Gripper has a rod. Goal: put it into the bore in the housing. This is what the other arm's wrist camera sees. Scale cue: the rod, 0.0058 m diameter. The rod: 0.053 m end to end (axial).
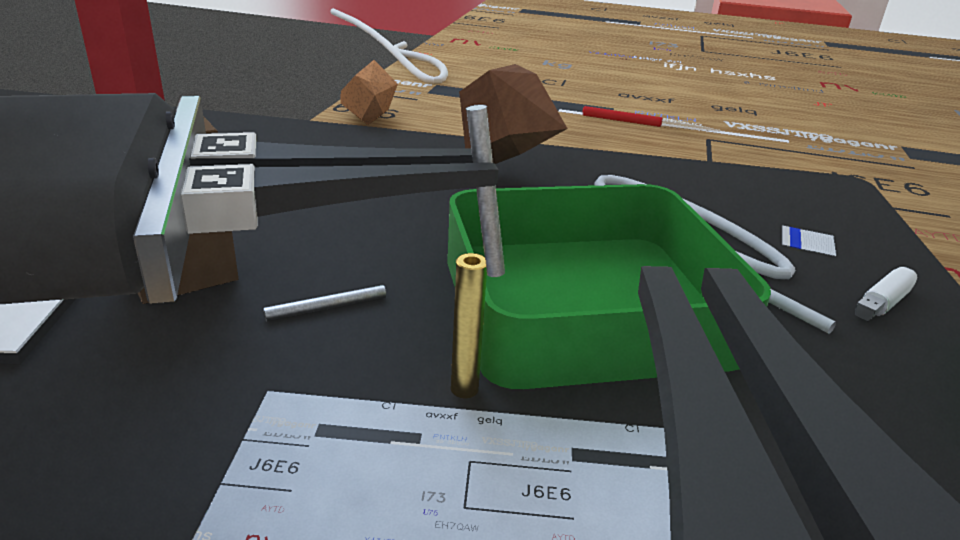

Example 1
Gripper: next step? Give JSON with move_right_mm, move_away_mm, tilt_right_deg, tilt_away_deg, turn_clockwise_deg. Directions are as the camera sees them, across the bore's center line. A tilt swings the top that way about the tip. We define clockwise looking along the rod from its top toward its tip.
{"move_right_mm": -8.1, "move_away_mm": 15.9, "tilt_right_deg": 10, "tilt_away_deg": -5, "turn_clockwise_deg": 0}
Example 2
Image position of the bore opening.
x=472, y=260
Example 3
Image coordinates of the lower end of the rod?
x=496, y=272
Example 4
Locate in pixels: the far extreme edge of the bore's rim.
x=472, y=256
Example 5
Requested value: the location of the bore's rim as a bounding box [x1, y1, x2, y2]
[463, 256, 480, 265]
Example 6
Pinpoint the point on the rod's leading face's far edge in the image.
x=496, y=268
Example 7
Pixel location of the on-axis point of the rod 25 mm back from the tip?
x=487, y=199
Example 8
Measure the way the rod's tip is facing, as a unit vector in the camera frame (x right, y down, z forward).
[0.12, 0.89, 0.43]
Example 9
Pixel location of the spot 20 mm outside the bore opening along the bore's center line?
x=475, y=208
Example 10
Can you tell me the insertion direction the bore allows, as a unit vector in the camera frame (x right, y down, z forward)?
[-0.06, 0.86, 0.51]
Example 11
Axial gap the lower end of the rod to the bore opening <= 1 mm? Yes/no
no
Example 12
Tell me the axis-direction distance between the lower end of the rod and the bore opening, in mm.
5
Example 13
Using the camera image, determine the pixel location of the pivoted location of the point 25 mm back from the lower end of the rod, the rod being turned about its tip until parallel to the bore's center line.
x=501, y=201
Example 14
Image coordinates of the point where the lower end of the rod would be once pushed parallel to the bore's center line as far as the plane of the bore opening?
x=494, y=287
